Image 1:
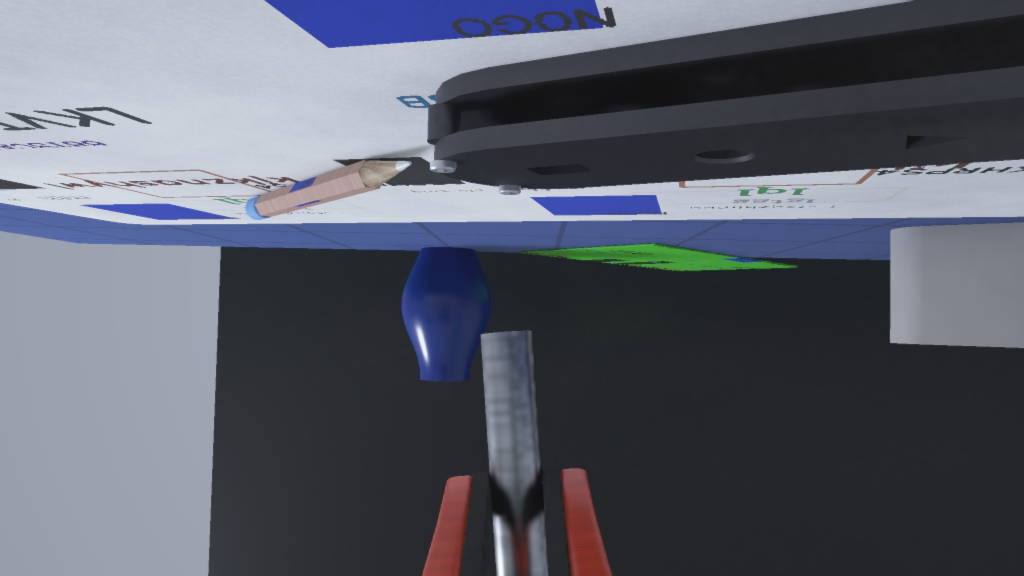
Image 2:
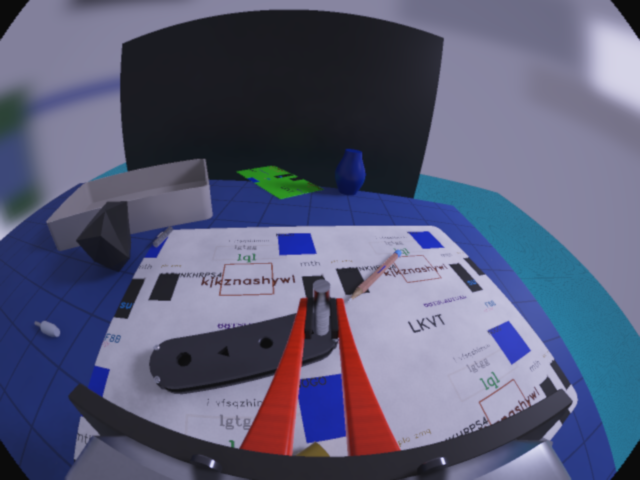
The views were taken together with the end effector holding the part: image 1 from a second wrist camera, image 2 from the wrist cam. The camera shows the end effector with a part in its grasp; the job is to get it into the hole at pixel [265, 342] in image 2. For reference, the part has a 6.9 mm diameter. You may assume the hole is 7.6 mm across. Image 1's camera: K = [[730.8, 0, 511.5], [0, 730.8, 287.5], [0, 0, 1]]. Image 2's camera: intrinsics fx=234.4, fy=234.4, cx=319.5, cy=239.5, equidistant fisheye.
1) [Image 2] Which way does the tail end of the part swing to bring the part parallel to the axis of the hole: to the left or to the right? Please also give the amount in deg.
Right, 6°
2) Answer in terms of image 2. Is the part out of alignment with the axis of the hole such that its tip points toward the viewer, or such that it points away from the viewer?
Away
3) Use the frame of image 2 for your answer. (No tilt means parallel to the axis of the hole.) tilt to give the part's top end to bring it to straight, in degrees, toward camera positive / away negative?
-3°
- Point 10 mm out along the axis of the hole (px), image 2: [264, 333]
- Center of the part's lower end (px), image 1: [506, 332]
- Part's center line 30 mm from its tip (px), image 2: [321, 289]
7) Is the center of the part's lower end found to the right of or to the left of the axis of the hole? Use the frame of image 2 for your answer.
Right
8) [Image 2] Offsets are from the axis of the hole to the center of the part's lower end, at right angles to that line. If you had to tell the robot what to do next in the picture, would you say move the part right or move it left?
I'd say move it left.
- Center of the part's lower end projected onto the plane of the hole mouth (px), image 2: [316, 354]
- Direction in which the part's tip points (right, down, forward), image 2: [0.00, 0.80, 0.59]
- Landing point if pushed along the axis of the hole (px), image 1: [510, 146]
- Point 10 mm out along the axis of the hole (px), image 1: [722, 228]
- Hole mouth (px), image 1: [722, 157]
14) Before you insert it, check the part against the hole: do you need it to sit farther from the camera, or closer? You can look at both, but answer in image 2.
Farther
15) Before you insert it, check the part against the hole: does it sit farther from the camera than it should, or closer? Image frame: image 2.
Closer
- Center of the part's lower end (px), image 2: [321, 329]
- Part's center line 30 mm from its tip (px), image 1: [522, 563]
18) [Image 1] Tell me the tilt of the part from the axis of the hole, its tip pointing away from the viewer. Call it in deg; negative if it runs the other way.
3
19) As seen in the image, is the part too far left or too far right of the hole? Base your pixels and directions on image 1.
Too far left
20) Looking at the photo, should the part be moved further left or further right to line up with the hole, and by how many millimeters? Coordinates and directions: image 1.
Further right, 29 mm
